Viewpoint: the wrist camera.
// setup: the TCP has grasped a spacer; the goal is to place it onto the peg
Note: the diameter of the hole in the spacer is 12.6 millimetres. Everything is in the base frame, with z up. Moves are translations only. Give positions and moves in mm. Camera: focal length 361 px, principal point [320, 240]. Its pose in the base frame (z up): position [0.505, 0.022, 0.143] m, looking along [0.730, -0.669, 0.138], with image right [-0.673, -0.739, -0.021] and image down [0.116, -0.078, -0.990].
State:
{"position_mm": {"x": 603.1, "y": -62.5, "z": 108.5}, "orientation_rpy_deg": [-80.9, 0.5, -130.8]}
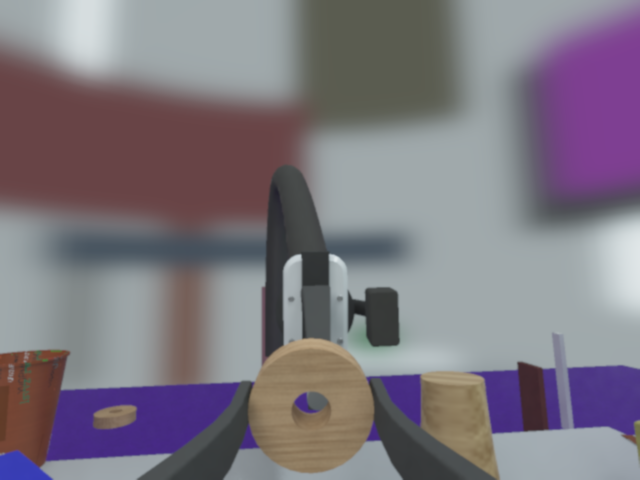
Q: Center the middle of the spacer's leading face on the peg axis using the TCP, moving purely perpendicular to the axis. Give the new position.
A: {"x": 602.7, "y": -66.1, "z": 95.8}

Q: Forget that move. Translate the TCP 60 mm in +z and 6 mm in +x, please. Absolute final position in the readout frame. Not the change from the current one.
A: {"x": 609.1, "y": -62.5, "z": 168.5}
